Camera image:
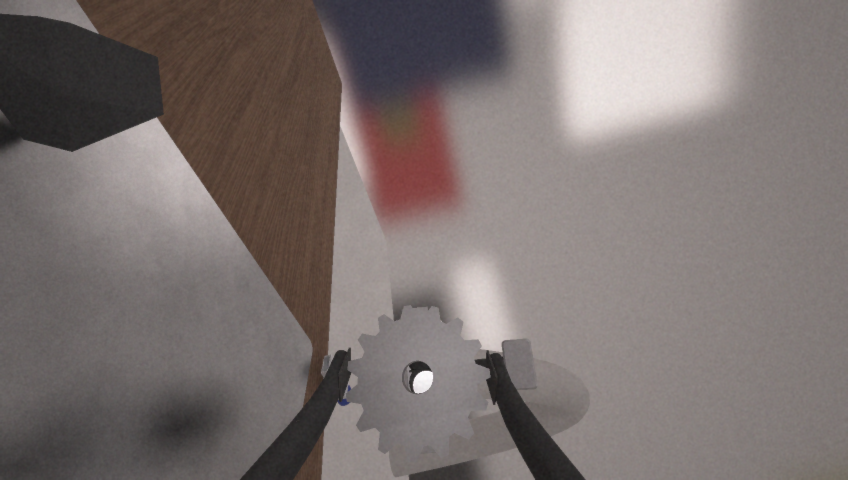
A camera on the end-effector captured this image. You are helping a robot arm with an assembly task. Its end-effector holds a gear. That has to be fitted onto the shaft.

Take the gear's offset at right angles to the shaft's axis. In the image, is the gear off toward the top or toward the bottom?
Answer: Top
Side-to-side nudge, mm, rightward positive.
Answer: 3.4 mm
